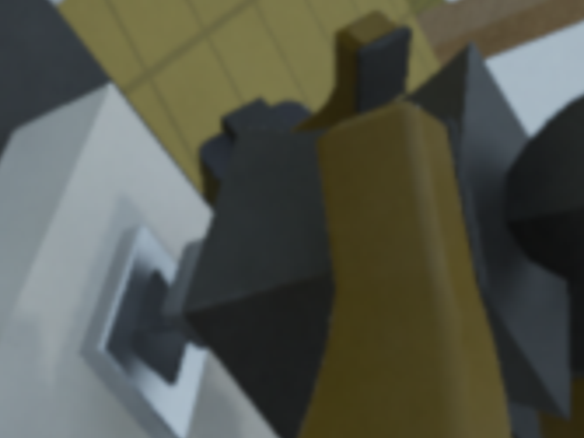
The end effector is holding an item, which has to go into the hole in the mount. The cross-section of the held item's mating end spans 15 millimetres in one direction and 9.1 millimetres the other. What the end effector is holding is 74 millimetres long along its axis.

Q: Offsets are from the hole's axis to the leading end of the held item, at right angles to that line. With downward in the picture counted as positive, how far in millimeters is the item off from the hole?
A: -3 mm
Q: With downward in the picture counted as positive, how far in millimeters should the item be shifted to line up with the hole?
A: +3 mm
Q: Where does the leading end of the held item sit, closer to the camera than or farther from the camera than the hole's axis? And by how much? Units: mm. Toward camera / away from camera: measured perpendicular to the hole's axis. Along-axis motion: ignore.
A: Farther, 5 mm
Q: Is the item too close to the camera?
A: No.
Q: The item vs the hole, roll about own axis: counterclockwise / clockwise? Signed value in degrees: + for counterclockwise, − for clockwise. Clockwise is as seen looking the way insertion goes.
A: 0
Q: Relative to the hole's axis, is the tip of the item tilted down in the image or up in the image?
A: Up
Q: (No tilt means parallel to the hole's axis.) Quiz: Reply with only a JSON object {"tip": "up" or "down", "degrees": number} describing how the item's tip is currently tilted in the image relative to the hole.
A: {"tip": "up", "degrees": 2}
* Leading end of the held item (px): (190, 299)
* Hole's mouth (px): (163, 329)
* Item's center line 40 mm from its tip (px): (508, 218)
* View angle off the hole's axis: 59°
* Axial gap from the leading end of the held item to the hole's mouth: 3 mm
